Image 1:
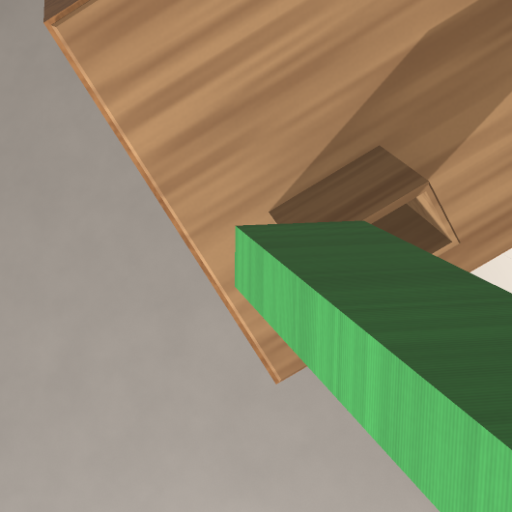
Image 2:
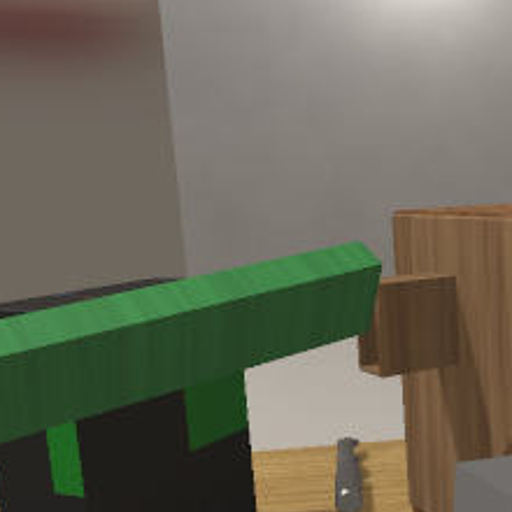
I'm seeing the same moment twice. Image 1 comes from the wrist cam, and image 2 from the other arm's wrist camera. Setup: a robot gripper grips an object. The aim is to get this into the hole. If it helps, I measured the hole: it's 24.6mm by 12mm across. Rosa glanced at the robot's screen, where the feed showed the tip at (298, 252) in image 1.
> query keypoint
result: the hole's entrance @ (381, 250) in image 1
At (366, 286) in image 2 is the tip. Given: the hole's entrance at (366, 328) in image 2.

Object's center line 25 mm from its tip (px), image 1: (346, 287)
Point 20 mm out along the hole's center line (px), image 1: (423, 293)
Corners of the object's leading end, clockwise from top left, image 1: (238, 229), (357, 224), (355, 275), (238, 280)
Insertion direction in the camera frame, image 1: [-0.09, -0.33, 0.94]
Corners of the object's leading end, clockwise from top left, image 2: (363, 244), (382, 263), (369, 327), (351, 308)
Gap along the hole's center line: 5 mm
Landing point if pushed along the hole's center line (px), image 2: (381, 284)
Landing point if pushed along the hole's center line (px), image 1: (291, 243)
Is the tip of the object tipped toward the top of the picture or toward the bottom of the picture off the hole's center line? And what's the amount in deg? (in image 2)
7.1° up
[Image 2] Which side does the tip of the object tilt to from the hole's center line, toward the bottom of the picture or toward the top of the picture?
Up
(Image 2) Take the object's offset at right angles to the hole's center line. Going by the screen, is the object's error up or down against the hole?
The error is up on the screen.
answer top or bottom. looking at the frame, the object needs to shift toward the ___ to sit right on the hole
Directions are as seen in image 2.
bottom
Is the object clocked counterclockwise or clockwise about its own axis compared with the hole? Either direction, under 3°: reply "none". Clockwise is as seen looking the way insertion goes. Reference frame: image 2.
Clockwise
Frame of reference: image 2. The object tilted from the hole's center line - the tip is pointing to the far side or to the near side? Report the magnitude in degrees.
5.3° to the far side
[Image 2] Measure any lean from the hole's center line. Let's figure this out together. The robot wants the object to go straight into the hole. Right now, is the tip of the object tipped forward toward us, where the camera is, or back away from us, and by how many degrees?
Back away from us, 5.3 degrees.
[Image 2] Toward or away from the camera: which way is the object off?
Toward the camera
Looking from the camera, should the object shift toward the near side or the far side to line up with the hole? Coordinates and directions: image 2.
Far side
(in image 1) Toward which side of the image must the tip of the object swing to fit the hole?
Right
